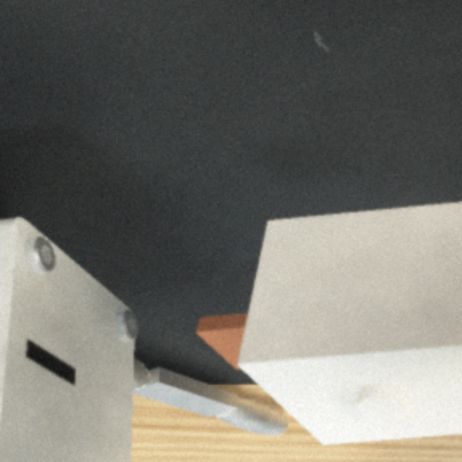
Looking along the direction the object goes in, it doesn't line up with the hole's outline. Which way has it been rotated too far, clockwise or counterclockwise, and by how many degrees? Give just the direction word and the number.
clockwise 8
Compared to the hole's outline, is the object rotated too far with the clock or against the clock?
with
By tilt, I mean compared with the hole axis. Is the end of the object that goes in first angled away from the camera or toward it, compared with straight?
away
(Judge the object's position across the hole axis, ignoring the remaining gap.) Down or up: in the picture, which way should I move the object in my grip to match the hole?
up
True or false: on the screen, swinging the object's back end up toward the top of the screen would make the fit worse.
False
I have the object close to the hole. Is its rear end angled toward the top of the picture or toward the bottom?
Bottom
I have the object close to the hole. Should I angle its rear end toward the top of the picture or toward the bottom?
Top
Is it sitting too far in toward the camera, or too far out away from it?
Too far out away from it
